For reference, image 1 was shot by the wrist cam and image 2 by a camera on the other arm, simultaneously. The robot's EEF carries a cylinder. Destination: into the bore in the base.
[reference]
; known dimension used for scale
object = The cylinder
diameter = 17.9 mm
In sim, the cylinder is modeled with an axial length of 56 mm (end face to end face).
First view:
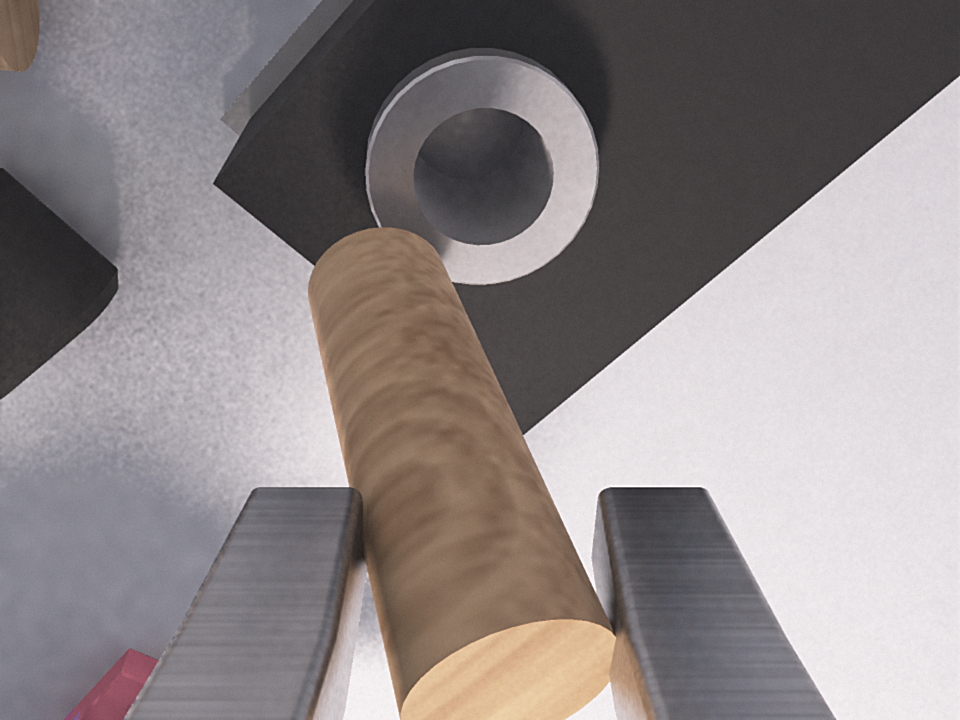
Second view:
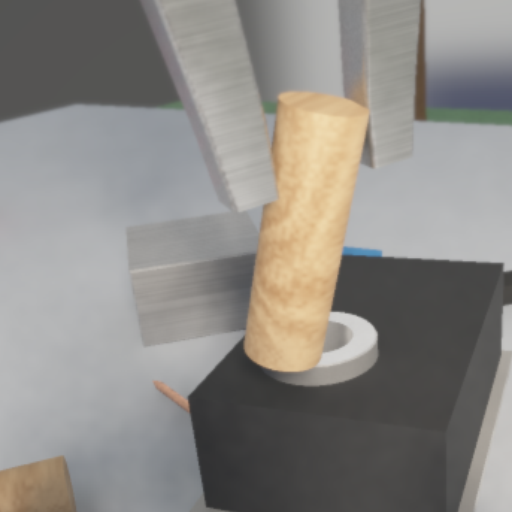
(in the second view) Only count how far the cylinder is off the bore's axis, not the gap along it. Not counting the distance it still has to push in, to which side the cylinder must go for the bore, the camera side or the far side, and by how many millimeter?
To the far side, 16.6 mm.
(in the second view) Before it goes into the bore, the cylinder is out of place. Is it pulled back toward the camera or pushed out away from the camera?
Pulled back
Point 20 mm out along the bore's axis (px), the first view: (502, 240)
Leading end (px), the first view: (378, 288)
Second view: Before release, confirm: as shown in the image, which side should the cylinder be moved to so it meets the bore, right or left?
Right
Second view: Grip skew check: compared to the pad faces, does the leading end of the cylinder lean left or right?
Left
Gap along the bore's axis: 5.8 mm
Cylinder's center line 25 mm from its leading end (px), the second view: (299, 250)
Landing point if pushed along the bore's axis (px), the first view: (378, 269)
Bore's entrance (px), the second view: (316, 336)
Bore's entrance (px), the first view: (483, 179)
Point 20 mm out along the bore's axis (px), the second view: (310, 262)
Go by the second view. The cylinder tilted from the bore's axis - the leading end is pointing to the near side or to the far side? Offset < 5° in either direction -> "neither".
neither
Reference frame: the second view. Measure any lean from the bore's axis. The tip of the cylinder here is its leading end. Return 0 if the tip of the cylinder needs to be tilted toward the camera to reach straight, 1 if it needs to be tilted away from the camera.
0
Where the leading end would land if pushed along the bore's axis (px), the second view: (285, 372)
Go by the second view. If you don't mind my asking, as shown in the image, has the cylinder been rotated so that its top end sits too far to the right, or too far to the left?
Its top end sits 13° too far to the right.
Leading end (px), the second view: (282, 349)
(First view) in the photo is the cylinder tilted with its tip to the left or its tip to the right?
left
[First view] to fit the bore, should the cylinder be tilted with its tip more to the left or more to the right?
right
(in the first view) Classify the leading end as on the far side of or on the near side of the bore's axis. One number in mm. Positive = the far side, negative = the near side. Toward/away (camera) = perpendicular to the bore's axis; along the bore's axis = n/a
+11.0
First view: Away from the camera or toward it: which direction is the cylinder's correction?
Toward the camera.
